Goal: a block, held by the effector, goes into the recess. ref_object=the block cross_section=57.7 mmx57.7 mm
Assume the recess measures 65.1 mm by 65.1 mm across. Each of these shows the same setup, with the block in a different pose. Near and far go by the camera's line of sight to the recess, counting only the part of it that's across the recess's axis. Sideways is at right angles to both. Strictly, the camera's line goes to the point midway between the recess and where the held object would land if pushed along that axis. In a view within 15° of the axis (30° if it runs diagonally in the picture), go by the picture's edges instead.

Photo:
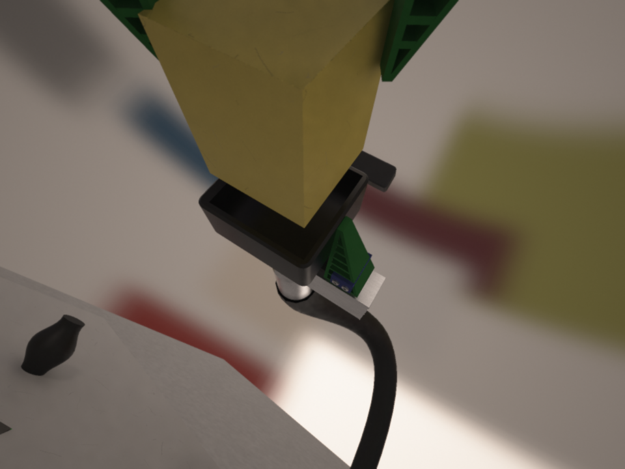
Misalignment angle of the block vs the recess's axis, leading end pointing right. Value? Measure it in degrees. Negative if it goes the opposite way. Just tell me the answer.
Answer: 0
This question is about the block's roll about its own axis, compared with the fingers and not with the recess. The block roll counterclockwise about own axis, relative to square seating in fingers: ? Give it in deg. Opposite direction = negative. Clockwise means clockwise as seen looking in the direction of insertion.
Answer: -32

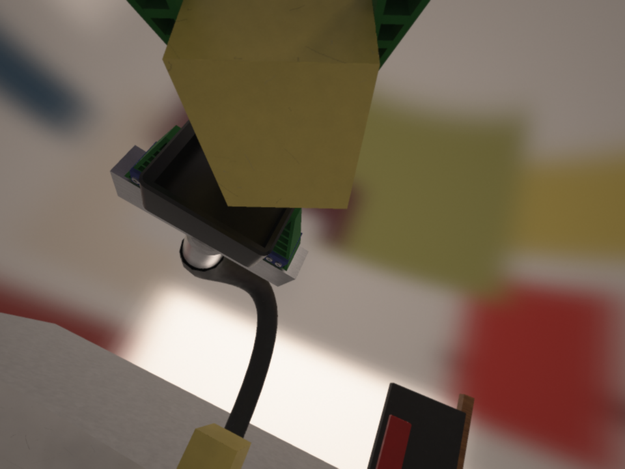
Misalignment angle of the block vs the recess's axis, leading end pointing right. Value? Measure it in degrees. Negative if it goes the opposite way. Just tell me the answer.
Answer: 25
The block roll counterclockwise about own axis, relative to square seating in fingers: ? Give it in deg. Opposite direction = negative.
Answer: 0

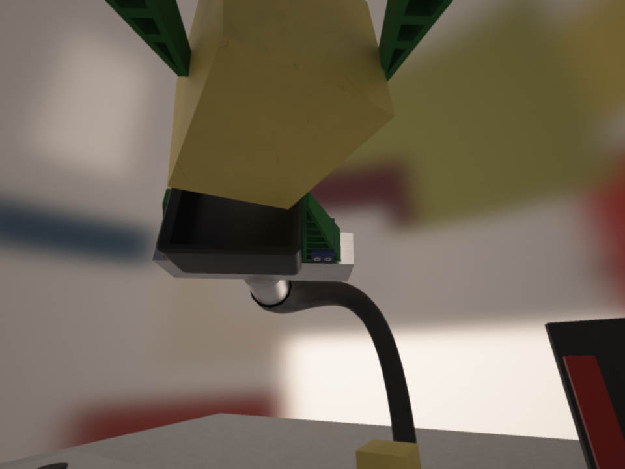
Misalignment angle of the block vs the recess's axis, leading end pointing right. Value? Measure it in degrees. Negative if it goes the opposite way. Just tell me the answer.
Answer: -29
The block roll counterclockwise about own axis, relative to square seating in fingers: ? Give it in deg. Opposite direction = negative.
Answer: 8

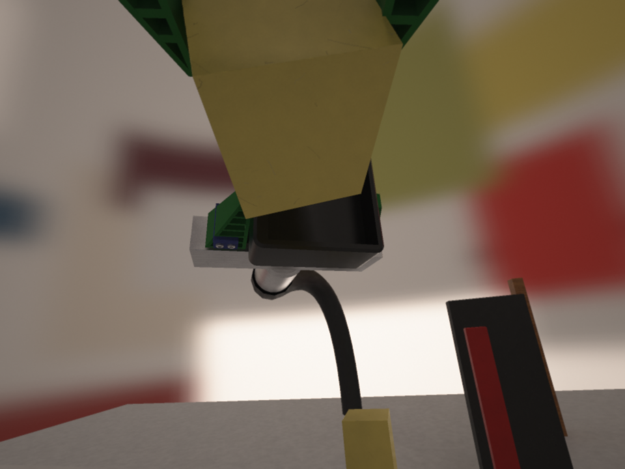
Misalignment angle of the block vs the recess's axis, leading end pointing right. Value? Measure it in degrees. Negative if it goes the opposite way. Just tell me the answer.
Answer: 14
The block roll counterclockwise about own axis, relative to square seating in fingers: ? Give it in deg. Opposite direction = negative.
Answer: 16

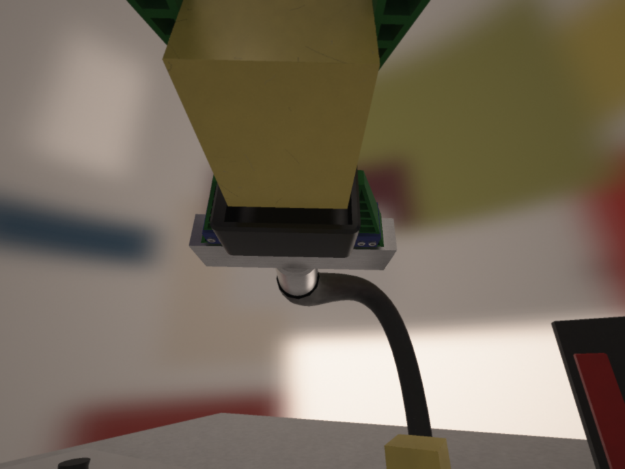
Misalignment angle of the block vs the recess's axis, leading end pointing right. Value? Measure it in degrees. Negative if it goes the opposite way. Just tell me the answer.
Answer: 0
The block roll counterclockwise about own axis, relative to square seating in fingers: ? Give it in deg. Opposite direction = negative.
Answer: 0

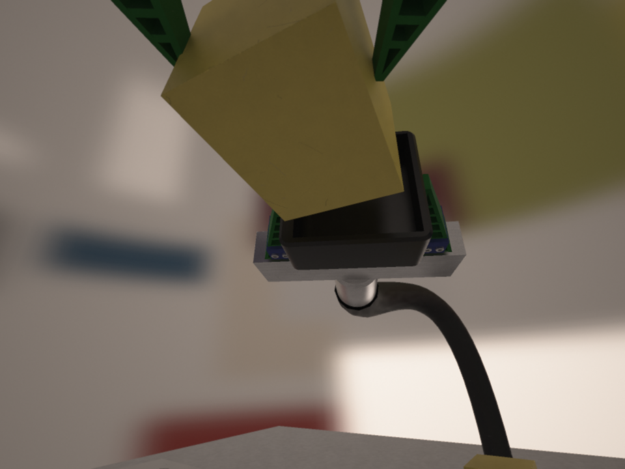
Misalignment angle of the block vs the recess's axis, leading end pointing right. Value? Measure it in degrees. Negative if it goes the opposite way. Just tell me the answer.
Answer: 18
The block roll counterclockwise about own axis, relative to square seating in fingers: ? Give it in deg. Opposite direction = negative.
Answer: -1

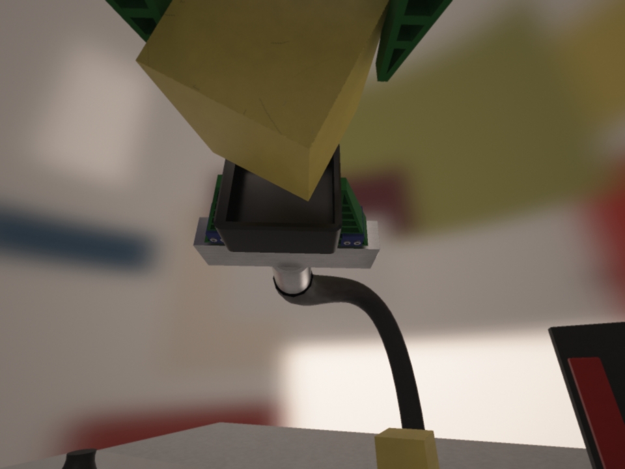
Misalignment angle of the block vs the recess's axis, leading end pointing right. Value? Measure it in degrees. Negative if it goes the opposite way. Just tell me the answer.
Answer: 2
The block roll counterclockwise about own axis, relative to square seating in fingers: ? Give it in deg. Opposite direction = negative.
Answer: -26
